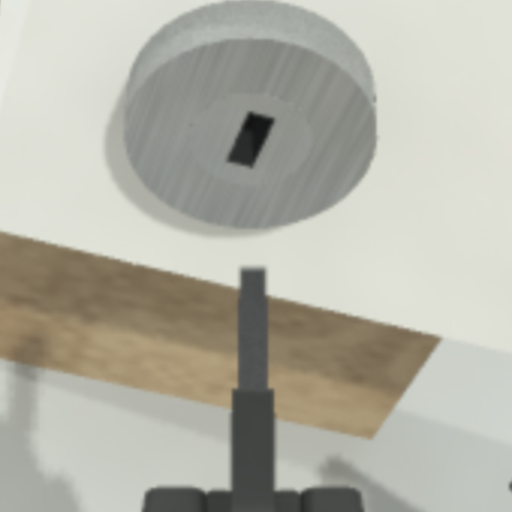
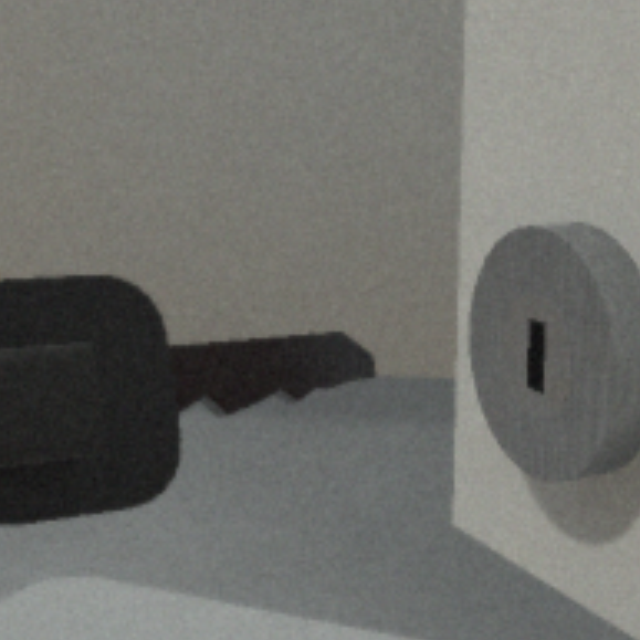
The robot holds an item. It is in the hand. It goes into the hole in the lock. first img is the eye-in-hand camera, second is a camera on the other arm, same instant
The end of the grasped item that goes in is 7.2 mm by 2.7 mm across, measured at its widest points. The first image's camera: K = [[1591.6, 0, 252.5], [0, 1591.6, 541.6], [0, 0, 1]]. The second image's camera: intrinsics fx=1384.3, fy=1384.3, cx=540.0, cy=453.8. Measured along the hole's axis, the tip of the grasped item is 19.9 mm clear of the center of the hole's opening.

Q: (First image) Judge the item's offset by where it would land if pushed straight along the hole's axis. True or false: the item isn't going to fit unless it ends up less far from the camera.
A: False
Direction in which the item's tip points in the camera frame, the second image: [0.82, -0.13, 0.56]
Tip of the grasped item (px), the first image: (252, 273)
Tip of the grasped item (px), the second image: (368, 367)
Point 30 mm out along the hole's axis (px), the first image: (247, 358)
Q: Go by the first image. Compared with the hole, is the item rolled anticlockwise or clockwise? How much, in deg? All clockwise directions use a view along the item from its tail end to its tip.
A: 19° anticlockwise
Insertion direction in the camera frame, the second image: [0.82, -0.15, 0.55]
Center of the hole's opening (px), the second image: (536, 356)
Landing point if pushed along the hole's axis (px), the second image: (537, 345)
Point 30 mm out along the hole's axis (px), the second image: (272, 390)
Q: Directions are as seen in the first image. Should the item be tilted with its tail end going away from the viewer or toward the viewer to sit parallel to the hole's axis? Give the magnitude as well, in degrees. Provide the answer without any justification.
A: 1° away
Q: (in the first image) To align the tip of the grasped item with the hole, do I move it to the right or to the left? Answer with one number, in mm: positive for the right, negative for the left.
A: -0.4
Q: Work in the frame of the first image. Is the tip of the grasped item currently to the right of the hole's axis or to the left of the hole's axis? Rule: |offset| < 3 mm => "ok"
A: ok
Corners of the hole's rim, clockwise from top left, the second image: (529, 317), (546, 324), (543, 394), (526, 386)
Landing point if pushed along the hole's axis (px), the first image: (254, 132)
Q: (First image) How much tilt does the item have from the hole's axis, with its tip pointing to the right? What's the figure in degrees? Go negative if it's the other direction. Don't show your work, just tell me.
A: 0
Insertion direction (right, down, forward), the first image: [0.01, -0.84, 0.54]
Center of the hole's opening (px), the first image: (250, 140)
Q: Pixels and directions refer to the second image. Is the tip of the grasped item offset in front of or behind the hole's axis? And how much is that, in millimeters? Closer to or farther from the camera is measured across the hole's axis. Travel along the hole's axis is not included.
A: 0.4 mm in front
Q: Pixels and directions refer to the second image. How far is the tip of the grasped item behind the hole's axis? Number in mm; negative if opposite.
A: -0.4
